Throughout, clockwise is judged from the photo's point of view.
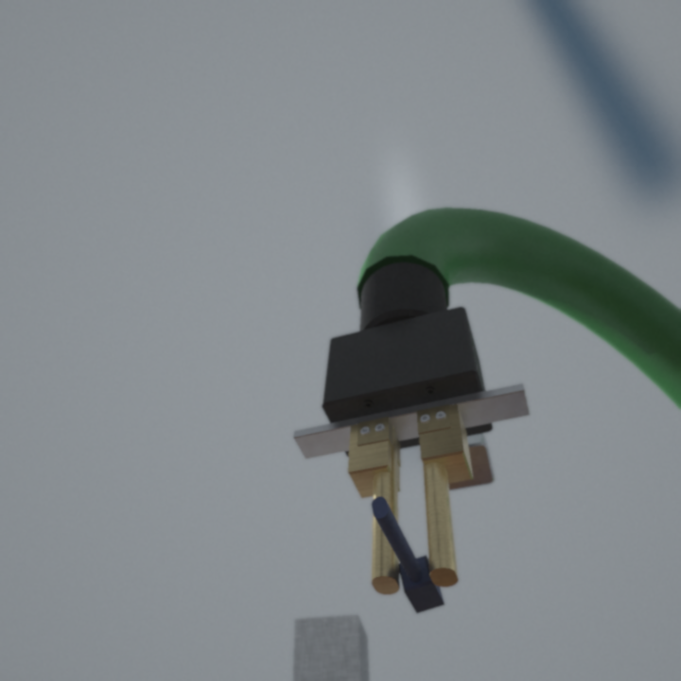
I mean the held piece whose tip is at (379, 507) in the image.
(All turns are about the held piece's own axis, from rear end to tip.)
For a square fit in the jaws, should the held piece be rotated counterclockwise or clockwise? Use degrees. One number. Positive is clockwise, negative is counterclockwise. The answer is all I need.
10.1
